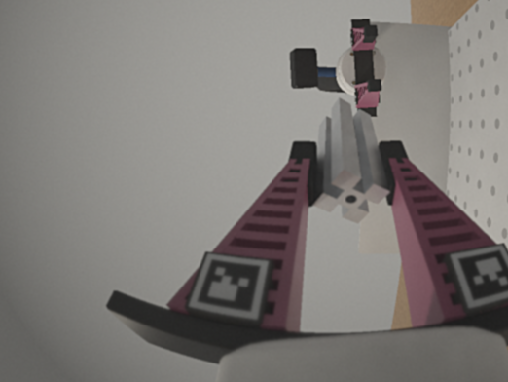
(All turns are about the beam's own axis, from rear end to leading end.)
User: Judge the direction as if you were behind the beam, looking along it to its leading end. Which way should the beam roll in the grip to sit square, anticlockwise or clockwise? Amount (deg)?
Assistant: anticlockwise, 32°
